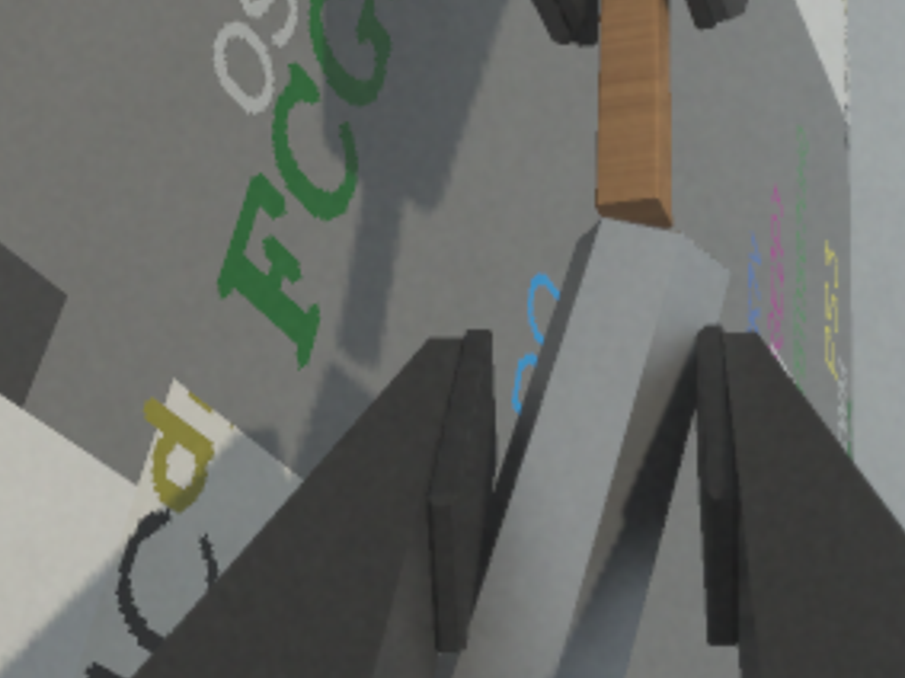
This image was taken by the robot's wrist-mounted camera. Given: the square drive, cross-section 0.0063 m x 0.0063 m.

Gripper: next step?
Swing the held hex adapter's tail end 16° to the right and 5° toward the viewer, pivoting on its leading end. Turn it 6° anticlockwise, as seen from its tail end. Shift the held hex adapter 2 mm to the left and 1 mm toward the viewer. Then guide it straight on.
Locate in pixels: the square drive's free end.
[634, 216]
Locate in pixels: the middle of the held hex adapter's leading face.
[653, 254]
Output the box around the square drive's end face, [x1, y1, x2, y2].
[593, 196, 673, 235]
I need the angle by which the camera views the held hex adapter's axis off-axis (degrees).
68°
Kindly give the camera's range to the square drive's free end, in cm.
14.0 cm
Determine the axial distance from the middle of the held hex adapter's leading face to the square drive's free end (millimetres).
3 mm
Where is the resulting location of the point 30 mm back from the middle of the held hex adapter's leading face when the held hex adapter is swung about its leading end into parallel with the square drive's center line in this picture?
[654, 590]
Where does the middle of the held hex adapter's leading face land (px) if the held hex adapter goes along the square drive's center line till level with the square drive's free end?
[653, 222]
